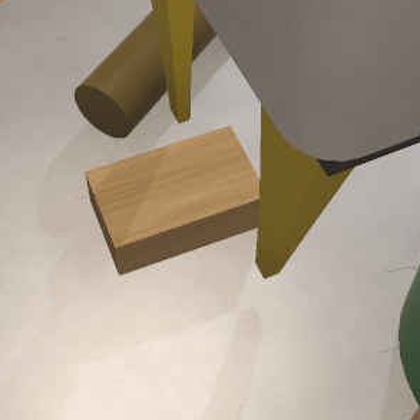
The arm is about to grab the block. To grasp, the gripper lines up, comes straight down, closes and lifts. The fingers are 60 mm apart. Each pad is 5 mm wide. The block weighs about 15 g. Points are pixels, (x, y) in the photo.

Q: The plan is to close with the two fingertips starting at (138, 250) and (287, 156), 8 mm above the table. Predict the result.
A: A finger hits the block on the way in.
